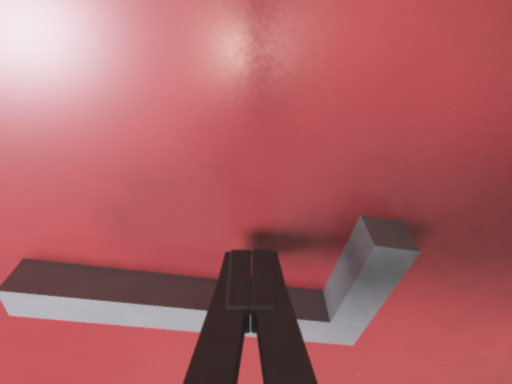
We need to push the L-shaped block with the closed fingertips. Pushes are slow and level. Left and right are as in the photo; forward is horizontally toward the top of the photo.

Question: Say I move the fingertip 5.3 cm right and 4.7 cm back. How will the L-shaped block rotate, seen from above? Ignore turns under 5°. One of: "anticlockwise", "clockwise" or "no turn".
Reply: clockwise

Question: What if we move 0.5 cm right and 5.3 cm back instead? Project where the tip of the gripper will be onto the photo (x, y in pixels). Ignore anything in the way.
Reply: (261, 332)

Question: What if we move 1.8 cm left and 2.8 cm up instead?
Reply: (195, 327)

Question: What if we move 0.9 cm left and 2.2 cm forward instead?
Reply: (224, 222)
